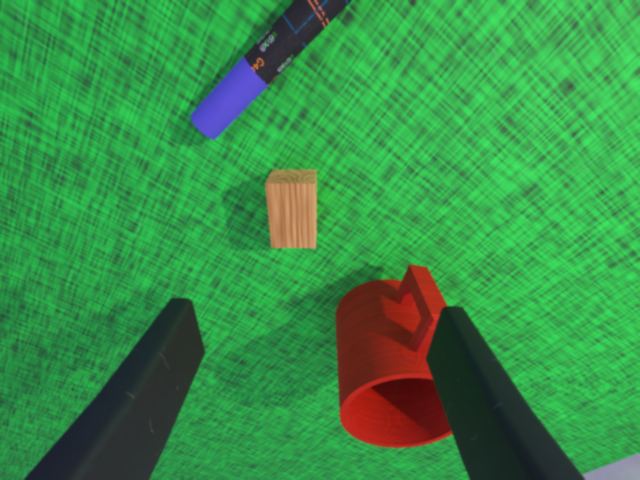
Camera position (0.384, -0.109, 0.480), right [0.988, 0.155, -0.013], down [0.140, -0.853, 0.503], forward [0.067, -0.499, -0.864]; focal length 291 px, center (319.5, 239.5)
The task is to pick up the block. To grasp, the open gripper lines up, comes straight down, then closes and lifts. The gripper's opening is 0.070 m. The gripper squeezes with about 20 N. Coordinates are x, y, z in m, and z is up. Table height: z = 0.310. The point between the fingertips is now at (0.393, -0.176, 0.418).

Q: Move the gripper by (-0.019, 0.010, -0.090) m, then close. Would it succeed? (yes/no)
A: yes

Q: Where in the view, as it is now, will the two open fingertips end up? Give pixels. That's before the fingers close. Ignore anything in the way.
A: (223, 185) and (352, 189)
